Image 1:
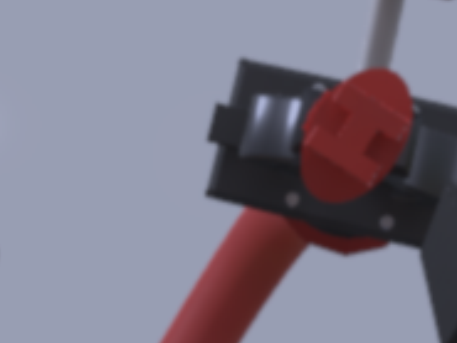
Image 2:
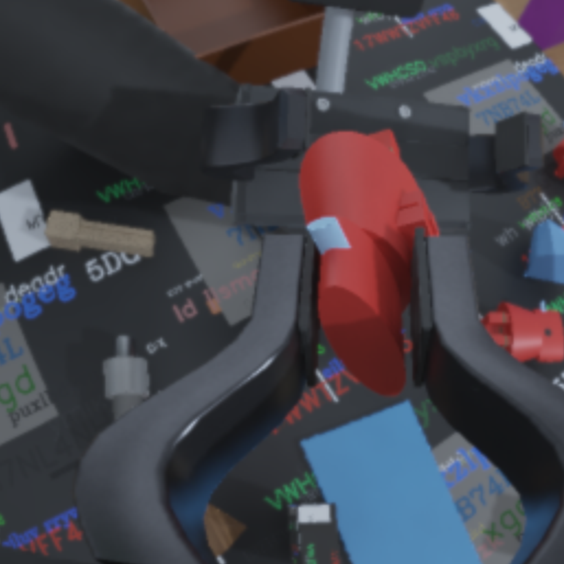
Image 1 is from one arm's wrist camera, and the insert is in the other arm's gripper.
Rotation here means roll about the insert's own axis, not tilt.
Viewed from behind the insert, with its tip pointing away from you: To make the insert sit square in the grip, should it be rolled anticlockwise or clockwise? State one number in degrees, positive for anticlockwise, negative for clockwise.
-20
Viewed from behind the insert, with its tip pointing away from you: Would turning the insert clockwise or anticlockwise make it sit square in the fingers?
Clockwise
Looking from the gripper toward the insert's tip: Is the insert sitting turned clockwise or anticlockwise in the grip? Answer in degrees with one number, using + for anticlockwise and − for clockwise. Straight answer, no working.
20
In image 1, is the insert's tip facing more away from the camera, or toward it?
Toward
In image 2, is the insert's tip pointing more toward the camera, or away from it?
Away
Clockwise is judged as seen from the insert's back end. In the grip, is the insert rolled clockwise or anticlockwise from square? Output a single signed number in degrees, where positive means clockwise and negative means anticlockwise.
-20
